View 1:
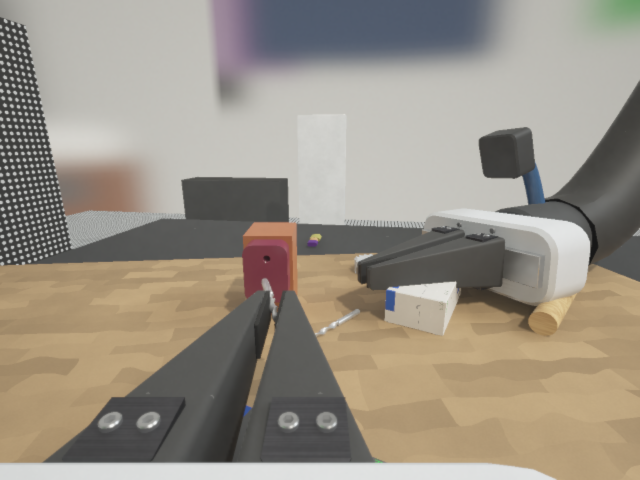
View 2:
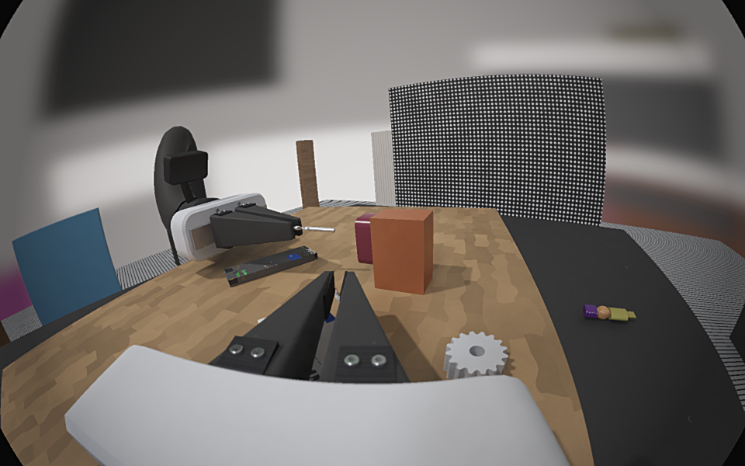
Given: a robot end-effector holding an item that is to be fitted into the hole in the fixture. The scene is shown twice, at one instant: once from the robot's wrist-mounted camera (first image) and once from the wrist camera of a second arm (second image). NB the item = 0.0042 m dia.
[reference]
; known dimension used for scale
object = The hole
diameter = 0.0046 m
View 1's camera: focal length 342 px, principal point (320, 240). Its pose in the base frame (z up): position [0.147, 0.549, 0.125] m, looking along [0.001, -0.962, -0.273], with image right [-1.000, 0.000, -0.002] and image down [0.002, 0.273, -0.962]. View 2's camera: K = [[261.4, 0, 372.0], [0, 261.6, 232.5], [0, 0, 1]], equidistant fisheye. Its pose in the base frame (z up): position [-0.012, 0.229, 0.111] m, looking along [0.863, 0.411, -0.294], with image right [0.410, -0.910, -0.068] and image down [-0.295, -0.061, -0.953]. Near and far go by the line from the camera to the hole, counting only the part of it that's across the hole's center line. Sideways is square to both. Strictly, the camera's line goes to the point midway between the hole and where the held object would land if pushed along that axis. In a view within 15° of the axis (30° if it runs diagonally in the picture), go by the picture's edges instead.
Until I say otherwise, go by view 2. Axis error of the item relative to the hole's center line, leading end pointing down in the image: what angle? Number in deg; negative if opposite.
0
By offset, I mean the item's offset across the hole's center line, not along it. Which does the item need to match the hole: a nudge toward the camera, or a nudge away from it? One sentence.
It needs a nudge away from the camera.
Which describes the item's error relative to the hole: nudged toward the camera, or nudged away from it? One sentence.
It's nudged toward the camera.
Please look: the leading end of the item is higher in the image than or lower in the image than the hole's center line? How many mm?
lower, 5.5 mm
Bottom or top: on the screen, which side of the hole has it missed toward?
bottom
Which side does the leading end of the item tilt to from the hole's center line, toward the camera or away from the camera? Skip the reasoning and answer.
away
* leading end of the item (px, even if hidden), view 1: (264, 281)
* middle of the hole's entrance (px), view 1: (266, 258)
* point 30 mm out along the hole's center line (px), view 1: (259, 275)
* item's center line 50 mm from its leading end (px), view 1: (275, 314)
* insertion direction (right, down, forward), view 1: [0.00, -0.27, 0.96]
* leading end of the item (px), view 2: (334, 230)
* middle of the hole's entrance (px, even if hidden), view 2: (362, 225)
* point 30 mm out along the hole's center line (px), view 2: (333, 224)
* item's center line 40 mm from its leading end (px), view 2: (295, 227)
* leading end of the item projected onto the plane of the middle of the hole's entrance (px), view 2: (361, 232)
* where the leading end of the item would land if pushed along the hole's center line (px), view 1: (271, 265)
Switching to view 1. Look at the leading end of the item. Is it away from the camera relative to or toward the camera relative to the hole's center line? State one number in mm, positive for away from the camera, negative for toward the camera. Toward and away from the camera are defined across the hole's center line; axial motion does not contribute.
3.4
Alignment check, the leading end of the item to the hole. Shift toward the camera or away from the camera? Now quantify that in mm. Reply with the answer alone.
toward, 3.4 mm
